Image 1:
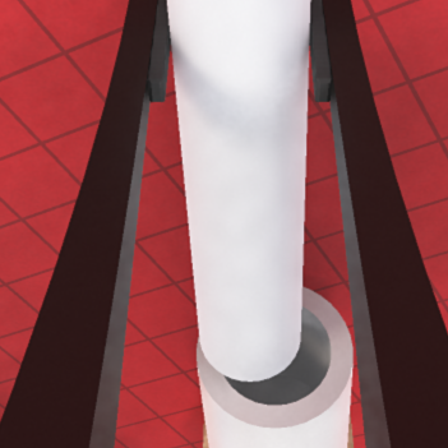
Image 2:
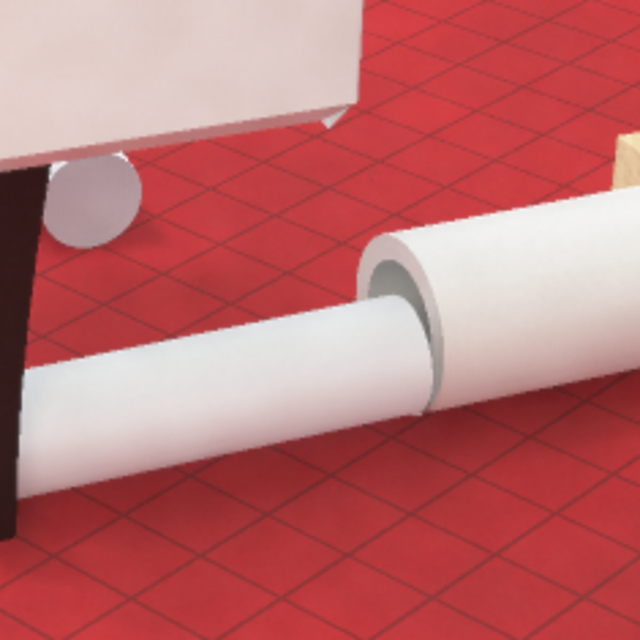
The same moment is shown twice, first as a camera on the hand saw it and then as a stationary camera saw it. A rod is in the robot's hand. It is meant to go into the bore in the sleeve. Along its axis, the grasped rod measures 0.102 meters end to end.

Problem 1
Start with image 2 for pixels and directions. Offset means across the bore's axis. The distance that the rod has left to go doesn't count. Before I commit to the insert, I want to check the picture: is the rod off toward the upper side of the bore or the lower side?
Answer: It's off toward the lower side in the picture.
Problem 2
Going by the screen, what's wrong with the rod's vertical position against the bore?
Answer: It's low
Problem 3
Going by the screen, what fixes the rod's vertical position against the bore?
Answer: Bring it higher
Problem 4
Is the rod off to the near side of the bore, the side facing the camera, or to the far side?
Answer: near
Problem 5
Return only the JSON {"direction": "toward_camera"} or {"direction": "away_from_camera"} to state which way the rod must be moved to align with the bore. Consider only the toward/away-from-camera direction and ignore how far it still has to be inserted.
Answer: {"direction": "away_from_camera"}
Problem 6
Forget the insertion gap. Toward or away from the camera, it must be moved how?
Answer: Away from the camera
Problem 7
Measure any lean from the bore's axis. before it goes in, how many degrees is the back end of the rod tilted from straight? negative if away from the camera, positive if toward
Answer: -2°
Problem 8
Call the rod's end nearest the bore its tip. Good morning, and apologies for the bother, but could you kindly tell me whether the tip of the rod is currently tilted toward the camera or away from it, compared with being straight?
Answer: Toward
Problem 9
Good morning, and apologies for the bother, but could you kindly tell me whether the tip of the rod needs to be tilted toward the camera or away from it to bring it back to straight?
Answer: Away
